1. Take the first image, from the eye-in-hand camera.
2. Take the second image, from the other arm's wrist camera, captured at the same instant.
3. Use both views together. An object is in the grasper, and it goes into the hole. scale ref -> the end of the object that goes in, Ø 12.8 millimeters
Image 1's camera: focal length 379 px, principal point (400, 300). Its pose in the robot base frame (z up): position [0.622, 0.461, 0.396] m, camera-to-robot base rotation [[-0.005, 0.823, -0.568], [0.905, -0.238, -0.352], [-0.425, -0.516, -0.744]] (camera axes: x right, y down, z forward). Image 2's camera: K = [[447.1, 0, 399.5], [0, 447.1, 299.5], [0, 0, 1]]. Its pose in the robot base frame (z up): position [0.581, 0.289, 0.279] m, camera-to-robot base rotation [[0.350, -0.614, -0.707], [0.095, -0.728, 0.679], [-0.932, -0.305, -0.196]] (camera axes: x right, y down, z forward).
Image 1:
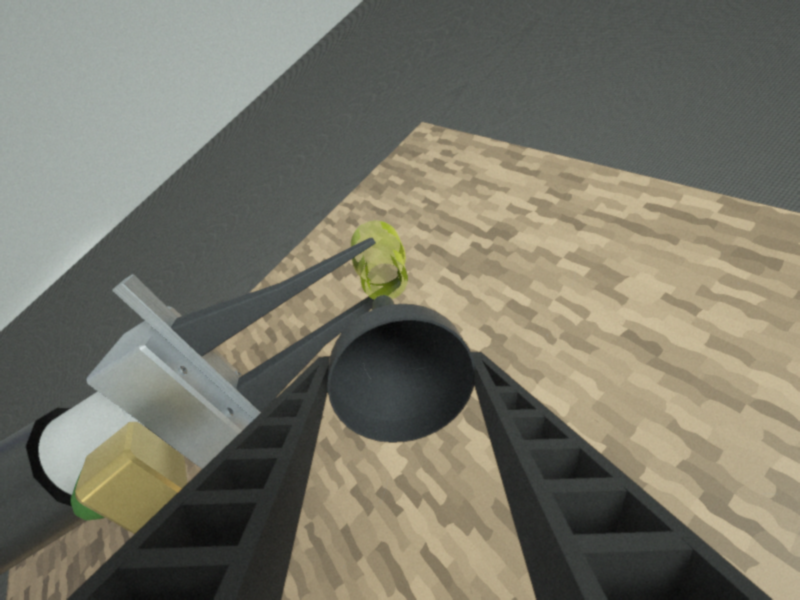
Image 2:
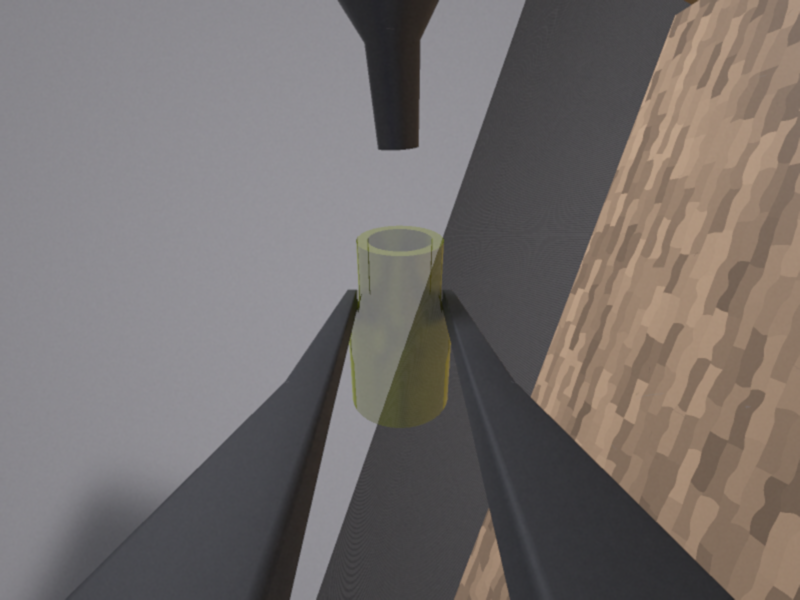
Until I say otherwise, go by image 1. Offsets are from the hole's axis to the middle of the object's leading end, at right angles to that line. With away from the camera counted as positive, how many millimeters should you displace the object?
-1 mm
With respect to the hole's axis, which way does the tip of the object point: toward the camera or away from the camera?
away
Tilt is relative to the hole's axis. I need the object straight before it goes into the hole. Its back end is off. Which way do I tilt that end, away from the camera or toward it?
Away from the camera.
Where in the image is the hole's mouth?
(384, 279)
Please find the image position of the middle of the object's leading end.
(383, 305)
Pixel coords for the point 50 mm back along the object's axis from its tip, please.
(398, 365)
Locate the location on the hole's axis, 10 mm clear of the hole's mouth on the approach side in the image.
(386, 288)
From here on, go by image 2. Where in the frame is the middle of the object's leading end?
(398, 147)
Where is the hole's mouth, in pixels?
(399, 239)
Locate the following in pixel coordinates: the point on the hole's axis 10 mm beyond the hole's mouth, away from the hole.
(399, 204)
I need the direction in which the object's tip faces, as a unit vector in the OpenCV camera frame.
[0.06, 0.90, 0.43]
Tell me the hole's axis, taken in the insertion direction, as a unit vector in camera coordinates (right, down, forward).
[0.00, 0.89, 0.46]
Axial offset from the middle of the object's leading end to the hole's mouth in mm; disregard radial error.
25 mm
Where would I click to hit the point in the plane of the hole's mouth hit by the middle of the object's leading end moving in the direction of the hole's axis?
(398, 243)
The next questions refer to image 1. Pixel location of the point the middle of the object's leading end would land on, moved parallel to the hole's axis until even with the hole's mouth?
(378, 282)
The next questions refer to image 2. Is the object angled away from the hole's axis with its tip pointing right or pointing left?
right
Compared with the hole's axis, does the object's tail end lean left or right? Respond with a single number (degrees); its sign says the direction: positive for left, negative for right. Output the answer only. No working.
3
